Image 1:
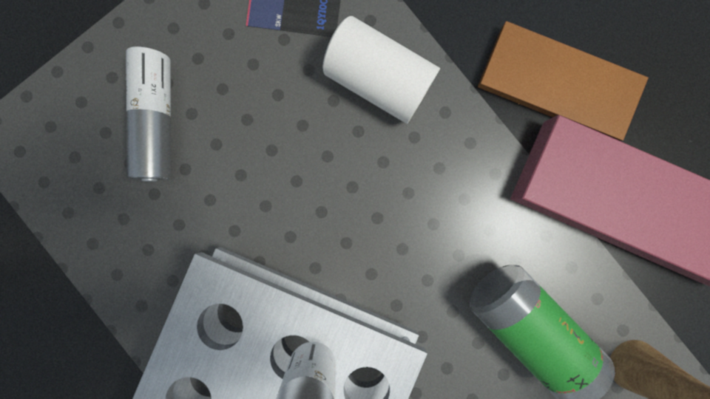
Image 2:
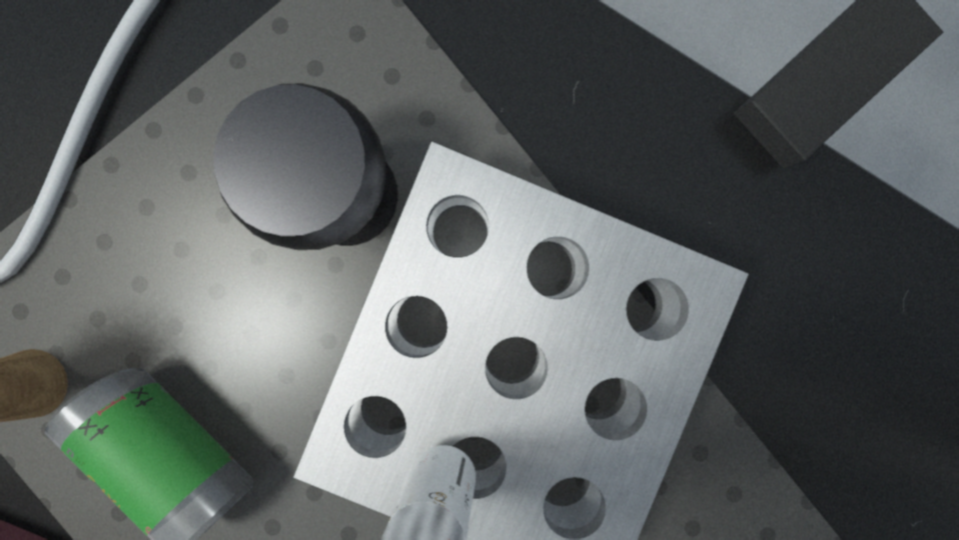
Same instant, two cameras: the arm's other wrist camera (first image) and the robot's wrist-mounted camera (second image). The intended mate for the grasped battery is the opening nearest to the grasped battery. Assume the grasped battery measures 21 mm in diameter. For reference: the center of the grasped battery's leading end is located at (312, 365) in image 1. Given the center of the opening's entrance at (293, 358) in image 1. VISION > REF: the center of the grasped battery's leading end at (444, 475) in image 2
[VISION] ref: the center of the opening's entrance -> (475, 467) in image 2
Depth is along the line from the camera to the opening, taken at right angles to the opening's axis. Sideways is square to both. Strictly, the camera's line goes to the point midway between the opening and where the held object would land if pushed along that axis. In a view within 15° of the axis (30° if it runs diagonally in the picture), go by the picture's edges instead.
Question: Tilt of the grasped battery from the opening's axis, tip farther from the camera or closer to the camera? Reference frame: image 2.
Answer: Closer

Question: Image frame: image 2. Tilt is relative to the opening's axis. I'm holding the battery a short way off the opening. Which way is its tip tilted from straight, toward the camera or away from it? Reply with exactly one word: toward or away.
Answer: toward

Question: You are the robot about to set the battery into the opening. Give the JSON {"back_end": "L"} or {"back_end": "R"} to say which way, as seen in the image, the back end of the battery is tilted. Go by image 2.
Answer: {"back_end": "L"}
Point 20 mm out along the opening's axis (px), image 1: (282, 380)
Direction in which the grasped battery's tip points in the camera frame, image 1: [-0.06, 0.06, 1.00]
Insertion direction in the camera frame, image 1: [0.01, 0.01, 1.00]
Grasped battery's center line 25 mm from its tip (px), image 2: (430, 521)
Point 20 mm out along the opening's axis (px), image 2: (474, 497)
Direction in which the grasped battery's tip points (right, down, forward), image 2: [0.06, -0.06, 1.00]
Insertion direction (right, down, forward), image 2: [-0.01, -0.01, 1.00]
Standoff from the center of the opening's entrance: 6.1 mm
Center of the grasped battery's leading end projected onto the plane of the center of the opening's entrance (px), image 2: (445, 467)
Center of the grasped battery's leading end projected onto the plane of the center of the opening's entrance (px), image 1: (314, 358)

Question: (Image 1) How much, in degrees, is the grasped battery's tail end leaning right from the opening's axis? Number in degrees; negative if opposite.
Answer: 3
